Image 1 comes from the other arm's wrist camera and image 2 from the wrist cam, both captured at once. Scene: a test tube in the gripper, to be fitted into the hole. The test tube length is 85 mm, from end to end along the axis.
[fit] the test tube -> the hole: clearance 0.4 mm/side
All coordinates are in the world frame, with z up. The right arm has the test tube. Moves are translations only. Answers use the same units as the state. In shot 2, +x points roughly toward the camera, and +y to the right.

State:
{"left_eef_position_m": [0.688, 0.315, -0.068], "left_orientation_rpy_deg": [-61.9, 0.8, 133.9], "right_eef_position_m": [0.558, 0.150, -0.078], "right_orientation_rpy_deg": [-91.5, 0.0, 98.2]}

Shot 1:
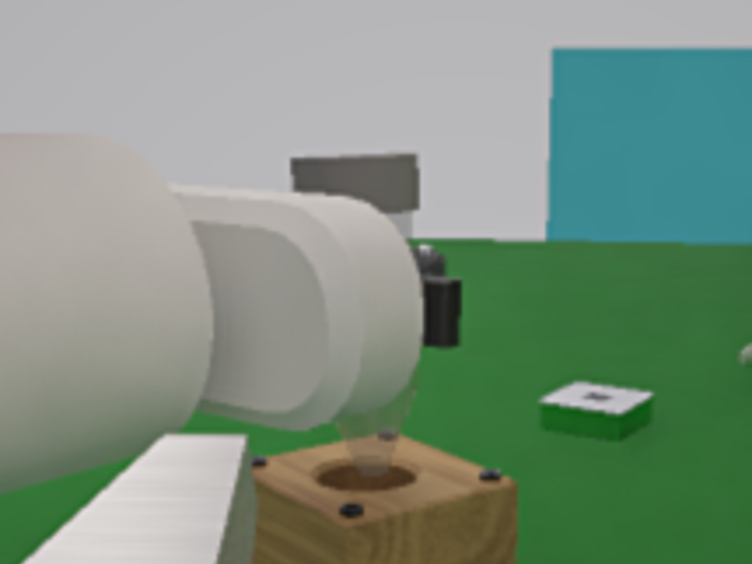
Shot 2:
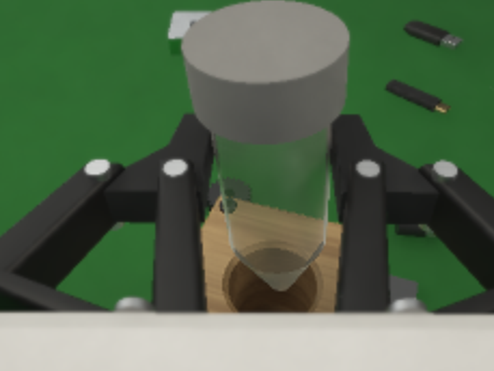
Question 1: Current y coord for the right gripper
0.150 m
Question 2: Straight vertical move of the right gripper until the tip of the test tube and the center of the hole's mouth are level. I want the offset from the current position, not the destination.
[0.000, 0.000, 0.000]
